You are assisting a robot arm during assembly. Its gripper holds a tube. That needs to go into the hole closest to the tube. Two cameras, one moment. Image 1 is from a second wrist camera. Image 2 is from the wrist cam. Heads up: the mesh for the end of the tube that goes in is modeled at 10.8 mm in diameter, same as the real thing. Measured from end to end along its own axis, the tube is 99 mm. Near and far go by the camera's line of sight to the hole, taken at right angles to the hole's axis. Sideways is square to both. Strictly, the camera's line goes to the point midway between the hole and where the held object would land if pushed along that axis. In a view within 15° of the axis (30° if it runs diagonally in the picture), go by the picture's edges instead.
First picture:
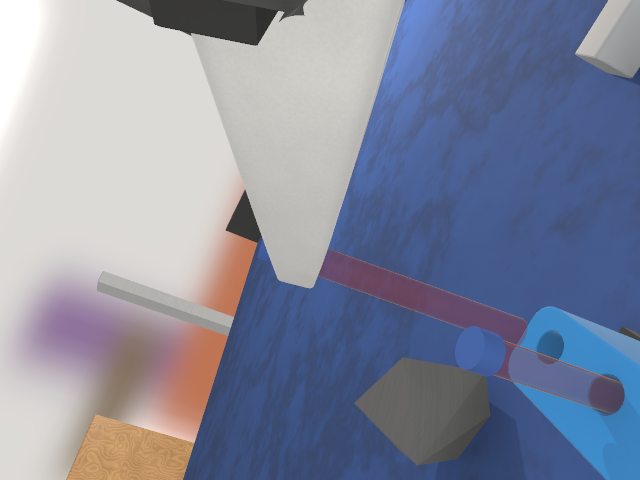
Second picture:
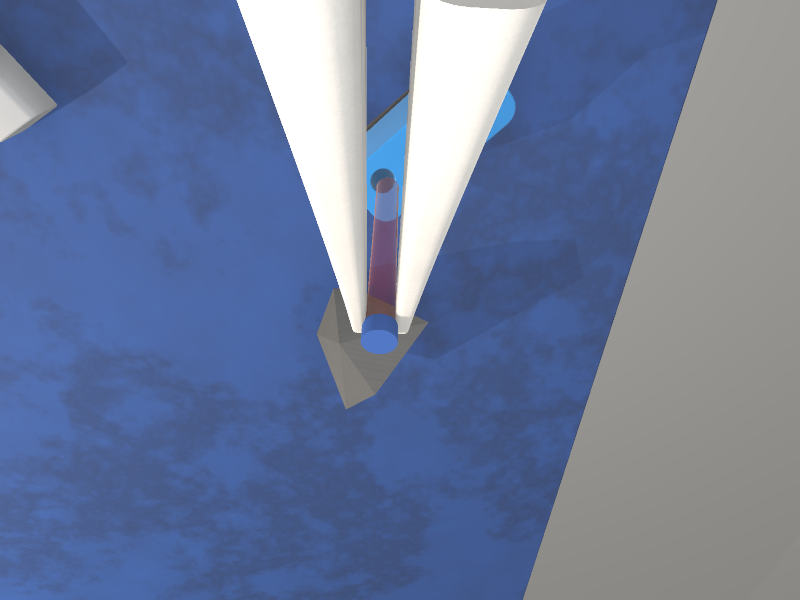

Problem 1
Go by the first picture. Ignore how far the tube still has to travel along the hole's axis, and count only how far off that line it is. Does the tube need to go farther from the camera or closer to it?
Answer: Farther from the camera, by 2 mm.
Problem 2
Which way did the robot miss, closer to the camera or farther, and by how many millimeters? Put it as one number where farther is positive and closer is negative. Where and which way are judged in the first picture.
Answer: -2 mm
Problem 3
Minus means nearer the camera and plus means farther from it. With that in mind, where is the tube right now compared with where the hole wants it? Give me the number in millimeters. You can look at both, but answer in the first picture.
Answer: -2 mm
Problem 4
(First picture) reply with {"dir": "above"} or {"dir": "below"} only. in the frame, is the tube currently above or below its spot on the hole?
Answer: {"dir": "above"}
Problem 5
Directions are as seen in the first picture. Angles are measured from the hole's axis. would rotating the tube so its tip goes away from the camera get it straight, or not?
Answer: yes
